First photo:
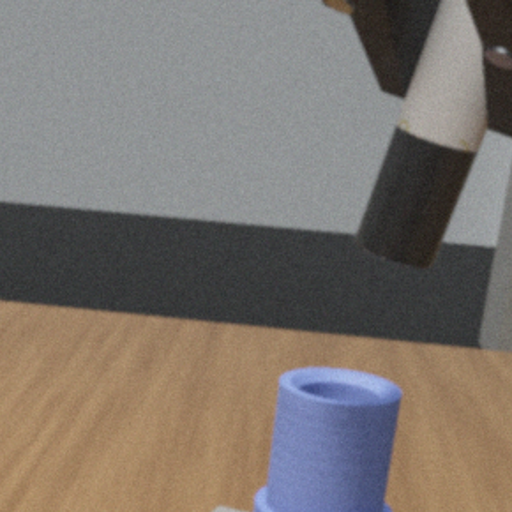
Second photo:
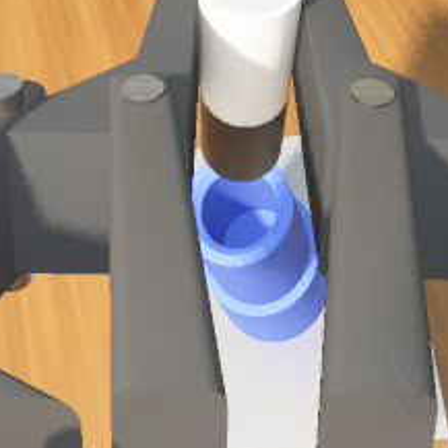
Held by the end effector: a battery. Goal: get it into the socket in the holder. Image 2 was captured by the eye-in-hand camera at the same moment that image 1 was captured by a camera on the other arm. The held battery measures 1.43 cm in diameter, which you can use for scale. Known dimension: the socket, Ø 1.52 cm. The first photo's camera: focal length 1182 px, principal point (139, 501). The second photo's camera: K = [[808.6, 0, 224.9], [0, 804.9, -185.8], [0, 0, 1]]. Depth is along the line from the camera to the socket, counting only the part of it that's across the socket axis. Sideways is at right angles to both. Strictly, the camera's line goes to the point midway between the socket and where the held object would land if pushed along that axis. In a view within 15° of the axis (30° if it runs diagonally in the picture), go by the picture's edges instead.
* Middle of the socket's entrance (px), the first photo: (340, 385)
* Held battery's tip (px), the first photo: (392, 253)
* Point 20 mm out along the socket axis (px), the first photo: (355, 278)
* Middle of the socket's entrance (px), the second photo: (236, 204)
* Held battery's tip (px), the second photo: (241, 142)
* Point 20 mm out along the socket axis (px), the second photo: (214, 162)
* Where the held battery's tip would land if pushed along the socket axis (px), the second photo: (265, 198)
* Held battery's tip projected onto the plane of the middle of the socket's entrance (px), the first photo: (372, 391)
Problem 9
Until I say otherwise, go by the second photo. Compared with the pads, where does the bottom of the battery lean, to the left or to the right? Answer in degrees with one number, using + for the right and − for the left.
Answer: 0
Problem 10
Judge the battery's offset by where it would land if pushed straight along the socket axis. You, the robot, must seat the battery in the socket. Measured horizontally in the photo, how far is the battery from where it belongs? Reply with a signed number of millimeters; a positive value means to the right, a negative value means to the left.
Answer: +6 mm
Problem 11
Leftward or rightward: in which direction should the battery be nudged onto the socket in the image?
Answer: Leftward
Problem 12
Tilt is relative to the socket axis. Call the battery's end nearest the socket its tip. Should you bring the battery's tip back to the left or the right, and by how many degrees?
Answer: The right, 12°
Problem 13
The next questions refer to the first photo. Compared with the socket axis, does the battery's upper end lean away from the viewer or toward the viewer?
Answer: Toward
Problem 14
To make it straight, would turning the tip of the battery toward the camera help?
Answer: Yes
